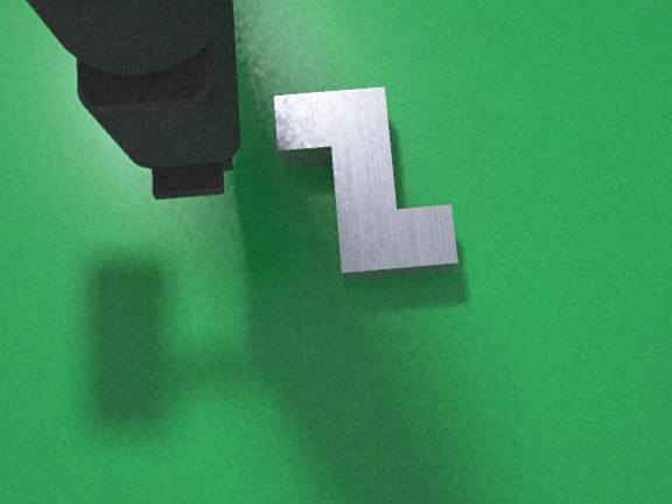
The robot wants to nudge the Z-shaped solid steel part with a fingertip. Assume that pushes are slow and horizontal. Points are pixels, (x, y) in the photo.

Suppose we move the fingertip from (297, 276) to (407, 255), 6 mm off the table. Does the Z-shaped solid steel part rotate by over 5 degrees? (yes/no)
yes
